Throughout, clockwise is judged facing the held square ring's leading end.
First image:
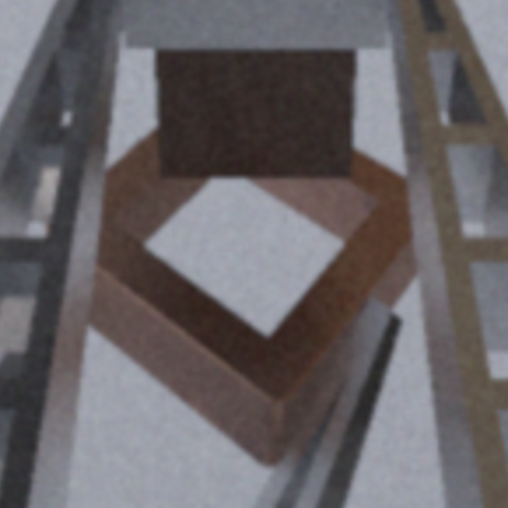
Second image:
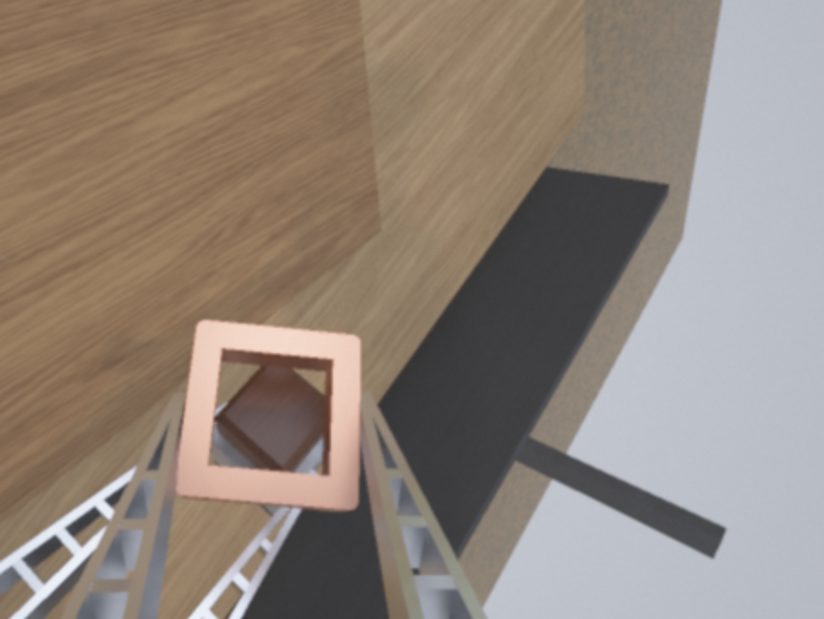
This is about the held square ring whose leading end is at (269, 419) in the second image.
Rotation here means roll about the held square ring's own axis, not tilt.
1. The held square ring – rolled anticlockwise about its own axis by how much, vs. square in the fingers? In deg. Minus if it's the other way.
5
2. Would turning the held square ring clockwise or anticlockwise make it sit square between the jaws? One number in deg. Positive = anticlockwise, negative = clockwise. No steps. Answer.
-5
